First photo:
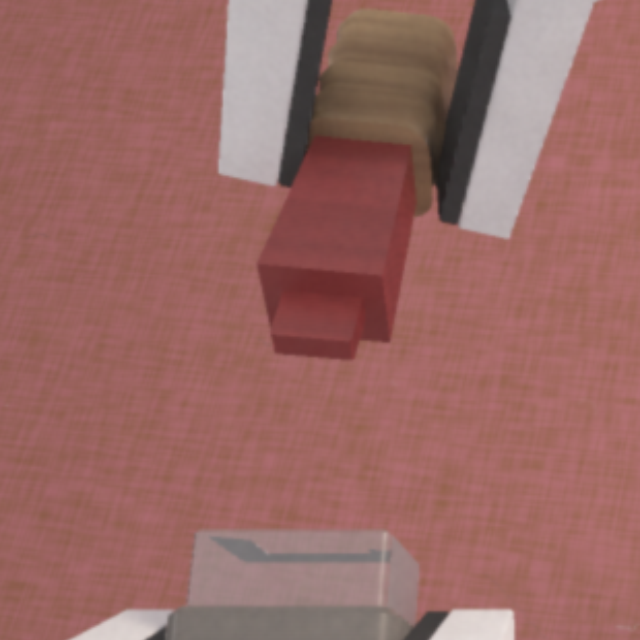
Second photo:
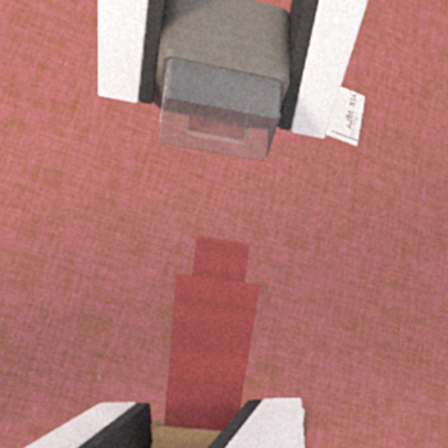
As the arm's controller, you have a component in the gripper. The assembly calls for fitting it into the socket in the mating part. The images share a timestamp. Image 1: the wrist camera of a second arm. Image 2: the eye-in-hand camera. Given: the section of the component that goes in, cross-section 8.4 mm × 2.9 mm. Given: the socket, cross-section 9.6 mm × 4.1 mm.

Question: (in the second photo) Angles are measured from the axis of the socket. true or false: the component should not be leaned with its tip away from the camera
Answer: false
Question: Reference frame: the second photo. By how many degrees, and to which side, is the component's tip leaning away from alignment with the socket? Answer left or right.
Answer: 3 degrees, right
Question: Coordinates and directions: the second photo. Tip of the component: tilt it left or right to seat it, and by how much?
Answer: Left by 3°
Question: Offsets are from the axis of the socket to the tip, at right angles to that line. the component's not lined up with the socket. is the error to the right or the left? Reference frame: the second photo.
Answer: to the right
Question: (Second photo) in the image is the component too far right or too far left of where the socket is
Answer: too far right
